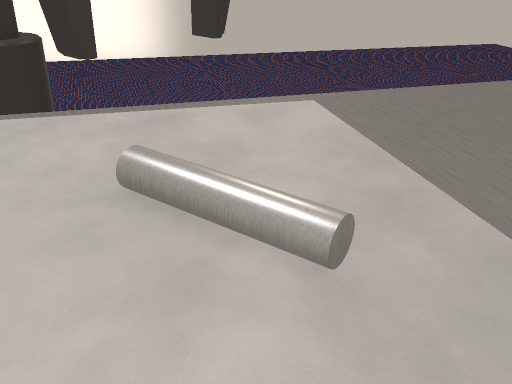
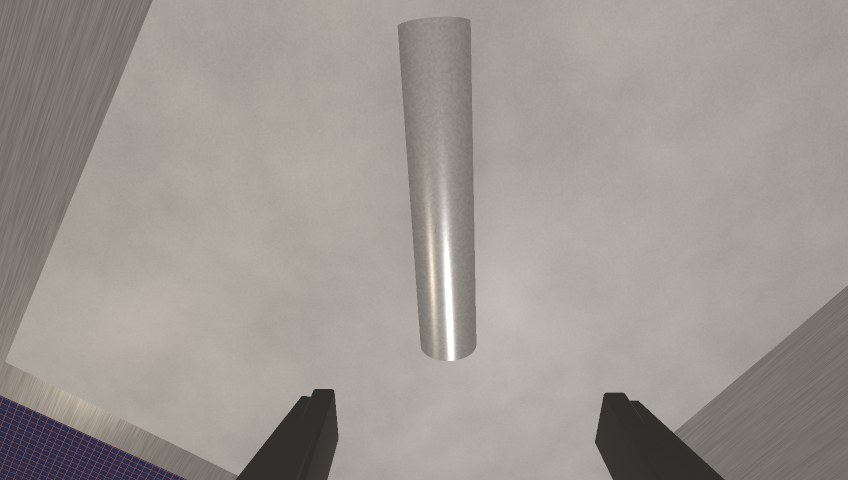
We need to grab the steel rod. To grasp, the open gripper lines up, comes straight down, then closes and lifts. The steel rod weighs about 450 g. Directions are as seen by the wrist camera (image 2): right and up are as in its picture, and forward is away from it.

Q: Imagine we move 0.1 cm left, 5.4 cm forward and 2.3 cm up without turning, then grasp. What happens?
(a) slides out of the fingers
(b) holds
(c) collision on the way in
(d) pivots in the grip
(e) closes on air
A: a

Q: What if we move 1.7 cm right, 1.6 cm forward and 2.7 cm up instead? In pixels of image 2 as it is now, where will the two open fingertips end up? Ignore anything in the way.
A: (407, 298) and (632, 300)

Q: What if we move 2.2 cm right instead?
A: (420, 414) and (683, 417)

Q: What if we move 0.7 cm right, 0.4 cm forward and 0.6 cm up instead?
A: (364, 387) and (616, 390)

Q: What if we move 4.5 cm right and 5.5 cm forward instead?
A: (480, 353) and (650, 355)

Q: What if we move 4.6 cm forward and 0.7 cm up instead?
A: (364, 341) and (543, 343)

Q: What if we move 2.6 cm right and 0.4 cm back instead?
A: (437, 420) and (710, 424)

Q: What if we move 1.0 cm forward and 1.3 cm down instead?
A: (345, 444) and (583, 448)

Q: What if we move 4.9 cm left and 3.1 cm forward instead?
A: (210, 373) and (409, 376)
